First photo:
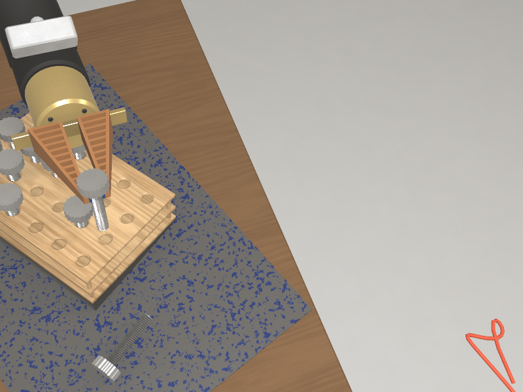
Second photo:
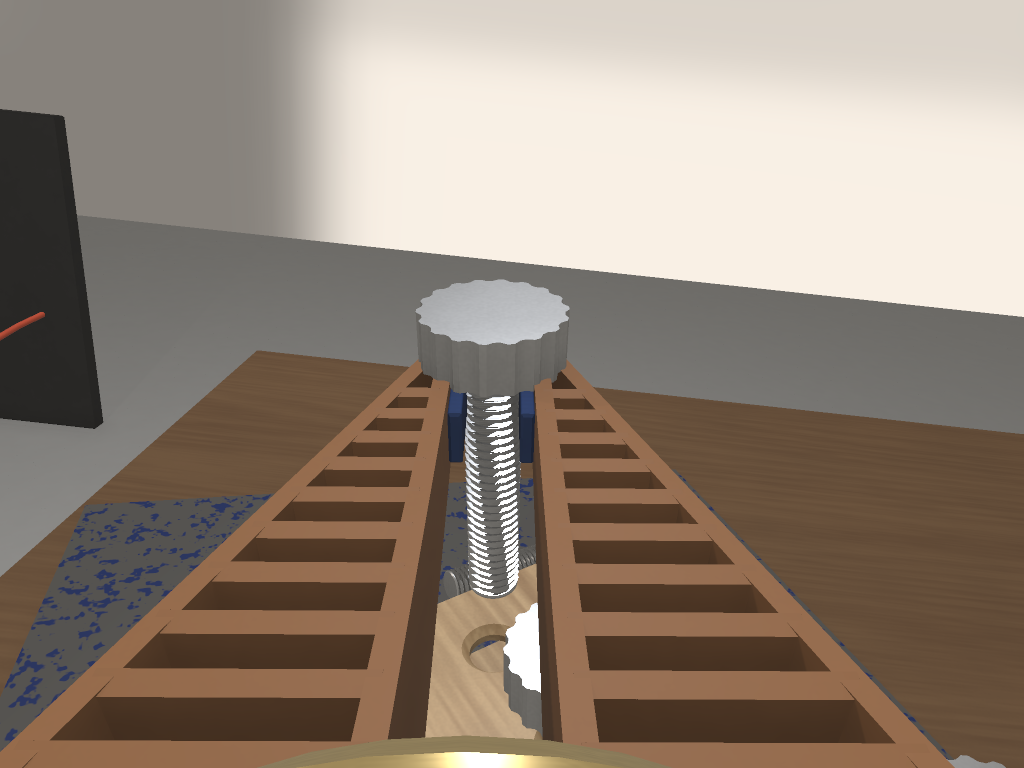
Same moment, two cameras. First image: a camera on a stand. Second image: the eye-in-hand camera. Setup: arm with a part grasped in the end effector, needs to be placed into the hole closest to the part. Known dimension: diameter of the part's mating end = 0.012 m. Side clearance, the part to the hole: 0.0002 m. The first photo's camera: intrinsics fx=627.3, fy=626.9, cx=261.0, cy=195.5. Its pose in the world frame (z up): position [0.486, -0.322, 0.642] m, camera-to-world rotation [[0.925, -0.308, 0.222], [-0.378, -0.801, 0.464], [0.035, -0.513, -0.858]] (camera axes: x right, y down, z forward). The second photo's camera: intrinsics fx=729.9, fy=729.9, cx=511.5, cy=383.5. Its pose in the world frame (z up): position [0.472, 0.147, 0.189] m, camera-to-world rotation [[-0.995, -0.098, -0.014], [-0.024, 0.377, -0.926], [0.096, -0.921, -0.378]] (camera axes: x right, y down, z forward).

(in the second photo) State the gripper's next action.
Tilt the part's tail end 5.2 degrees away from the camera, pivoting on its leading end. Then push it straight in.
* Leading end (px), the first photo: x=103, y=226
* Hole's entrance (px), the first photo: x=105, y=238
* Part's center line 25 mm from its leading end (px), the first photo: x=99, y=211
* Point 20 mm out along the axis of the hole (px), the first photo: x=103, y=227
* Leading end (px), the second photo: x=493, y=581
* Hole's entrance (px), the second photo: x=494, y=647
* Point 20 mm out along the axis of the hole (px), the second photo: x=493, y=584
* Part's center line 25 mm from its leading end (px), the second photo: x=493, y=499
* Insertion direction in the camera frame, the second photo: [0.00, 0.90, 0.43]
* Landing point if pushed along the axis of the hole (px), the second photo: x=494, y=647
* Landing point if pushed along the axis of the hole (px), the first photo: x=105, y=238
